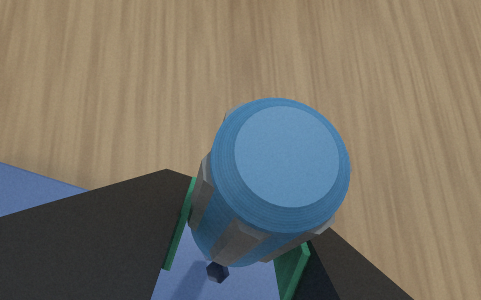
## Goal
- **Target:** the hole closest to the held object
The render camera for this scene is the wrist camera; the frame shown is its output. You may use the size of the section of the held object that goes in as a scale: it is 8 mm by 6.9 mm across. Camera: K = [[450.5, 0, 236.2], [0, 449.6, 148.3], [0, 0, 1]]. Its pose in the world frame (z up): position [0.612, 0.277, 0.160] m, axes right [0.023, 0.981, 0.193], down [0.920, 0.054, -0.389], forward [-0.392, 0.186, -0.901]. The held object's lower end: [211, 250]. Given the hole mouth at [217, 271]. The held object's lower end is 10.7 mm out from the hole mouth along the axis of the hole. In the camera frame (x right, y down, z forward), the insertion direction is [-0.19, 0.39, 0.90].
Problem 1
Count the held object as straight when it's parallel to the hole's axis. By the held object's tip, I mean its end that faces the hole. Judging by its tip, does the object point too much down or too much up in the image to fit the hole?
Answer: up
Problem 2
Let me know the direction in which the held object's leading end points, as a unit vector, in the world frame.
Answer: [-0.04, 0.03, -1.00]
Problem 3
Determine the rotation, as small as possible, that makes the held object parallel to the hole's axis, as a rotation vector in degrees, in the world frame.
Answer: [-2, -2, 0]
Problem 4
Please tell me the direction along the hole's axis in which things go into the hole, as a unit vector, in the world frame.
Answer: [0.00, 0.00, -1.00]
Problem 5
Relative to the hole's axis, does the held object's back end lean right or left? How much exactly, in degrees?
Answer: Left, 1.5°
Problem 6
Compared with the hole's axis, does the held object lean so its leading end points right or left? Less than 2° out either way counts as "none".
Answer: none
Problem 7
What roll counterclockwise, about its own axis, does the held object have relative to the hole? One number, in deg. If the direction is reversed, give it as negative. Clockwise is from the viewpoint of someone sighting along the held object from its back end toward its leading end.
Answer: 14.6
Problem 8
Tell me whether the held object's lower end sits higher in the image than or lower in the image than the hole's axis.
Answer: Higher
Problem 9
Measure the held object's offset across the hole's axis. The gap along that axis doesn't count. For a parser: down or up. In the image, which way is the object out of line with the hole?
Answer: up
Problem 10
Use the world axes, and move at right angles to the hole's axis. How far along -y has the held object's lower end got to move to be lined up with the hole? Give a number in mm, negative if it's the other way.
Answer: -3.7
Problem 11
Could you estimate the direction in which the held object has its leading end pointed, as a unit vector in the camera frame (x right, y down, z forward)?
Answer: [-0.17, 0.36, 0.92]
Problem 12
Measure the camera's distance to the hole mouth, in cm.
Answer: 16.7 cm
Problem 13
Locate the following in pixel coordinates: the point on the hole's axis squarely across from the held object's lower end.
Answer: [222, 266]
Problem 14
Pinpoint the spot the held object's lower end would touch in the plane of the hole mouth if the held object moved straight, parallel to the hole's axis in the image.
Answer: [207, 256]
